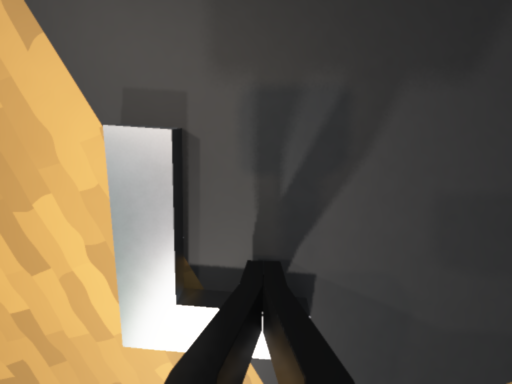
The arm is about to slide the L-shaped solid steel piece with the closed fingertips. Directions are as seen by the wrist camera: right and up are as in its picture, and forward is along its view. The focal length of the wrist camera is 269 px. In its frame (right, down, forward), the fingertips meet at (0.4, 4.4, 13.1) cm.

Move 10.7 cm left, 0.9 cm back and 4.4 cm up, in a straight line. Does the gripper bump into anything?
Yes.
